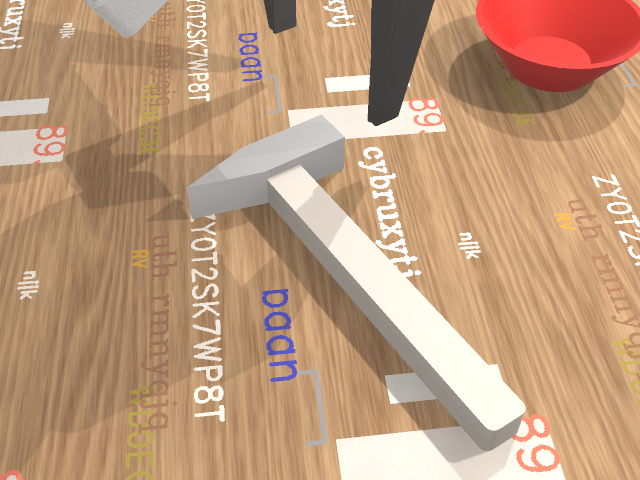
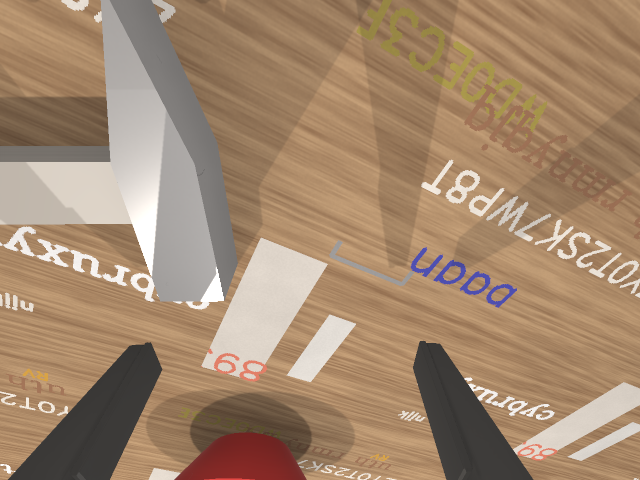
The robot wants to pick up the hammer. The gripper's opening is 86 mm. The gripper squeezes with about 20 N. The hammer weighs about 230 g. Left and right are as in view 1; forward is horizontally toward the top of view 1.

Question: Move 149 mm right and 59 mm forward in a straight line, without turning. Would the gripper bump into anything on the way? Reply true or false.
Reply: true
